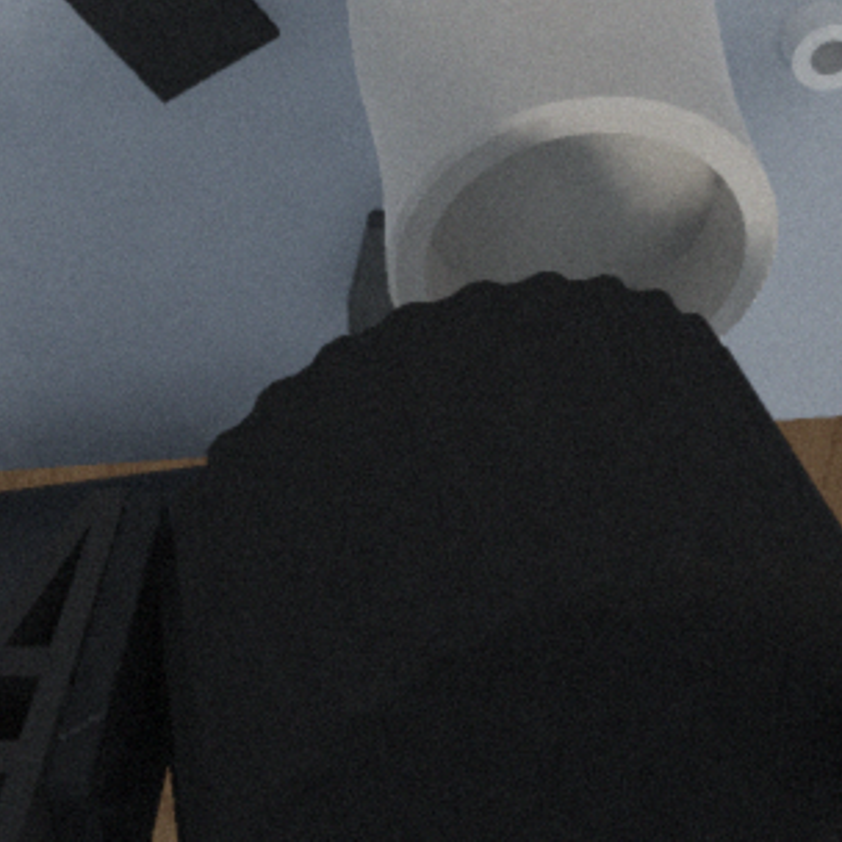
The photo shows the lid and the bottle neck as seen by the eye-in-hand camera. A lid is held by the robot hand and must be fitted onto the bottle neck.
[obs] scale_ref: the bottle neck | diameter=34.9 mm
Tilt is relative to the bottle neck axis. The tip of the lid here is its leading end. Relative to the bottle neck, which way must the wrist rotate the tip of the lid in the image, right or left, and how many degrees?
Right, 13 degrees

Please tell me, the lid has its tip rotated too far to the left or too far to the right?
Too far to the left.

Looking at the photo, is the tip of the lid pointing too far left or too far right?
It's pointing too far left.

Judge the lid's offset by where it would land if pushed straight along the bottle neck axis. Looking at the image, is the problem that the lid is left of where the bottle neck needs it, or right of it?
It's left of it.

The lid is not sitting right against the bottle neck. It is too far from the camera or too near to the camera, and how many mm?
Too near to the camera, by 4.4 mm.

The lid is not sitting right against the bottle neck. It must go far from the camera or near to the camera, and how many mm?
Far from the camera, by 4.4 mm.

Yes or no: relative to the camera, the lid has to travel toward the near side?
No
